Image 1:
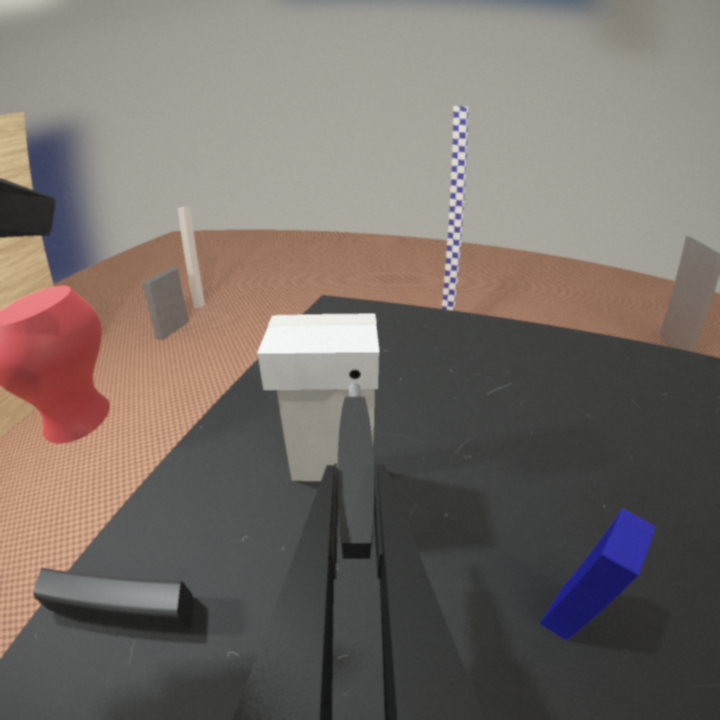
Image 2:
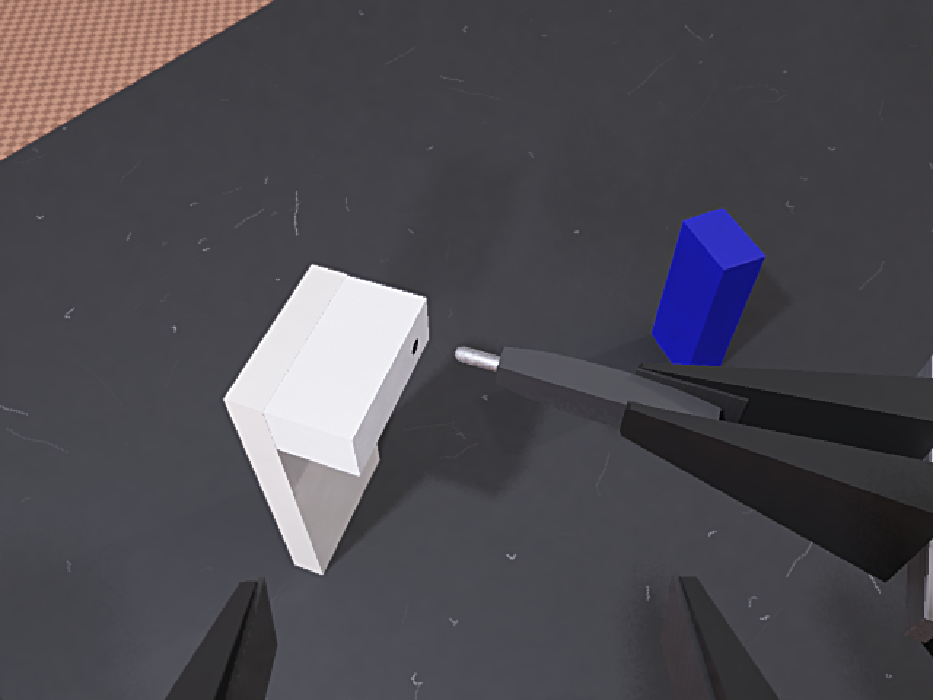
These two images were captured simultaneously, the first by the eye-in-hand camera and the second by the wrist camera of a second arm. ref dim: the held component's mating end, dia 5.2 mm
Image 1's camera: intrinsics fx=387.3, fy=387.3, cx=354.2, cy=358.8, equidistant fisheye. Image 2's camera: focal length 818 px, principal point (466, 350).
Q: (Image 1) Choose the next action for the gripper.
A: Shift the held component 4.2 mm further from the camera. Then slide it straight in.
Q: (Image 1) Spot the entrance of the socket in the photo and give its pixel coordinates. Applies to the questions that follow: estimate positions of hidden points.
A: (354, 374)
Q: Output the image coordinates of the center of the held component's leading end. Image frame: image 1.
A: (354, 385)
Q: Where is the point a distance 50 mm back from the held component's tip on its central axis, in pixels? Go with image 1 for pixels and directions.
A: (355, 465)
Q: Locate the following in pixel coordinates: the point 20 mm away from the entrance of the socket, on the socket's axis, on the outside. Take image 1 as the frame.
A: (355, 398)
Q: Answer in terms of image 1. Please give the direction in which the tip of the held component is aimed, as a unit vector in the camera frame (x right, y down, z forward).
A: [-0.01, -0.52, 0.86]
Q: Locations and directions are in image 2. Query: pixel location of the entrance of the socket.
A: (415, 346)
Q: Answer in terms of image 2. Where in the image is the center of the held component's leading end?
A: (456, 352)
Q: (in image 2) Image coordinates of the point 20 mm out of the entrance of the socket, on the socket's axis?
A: (470, 363)
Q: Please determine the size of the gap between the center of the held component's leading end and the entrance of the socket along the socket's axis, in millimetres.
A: 15.2 mm
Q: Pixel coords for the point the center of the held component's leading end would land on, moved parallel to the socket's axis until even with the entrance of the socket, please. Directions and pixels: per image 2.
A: (414, 339)
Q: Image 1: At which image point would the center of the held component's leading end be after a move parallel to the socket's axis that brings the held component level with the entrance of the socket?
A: (354, 367)
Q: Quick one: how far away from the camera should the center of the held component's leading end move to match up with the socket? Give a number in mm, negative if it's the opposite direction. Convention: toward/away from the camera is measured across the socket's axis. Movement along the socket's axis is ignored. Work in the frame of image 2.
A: 3.5
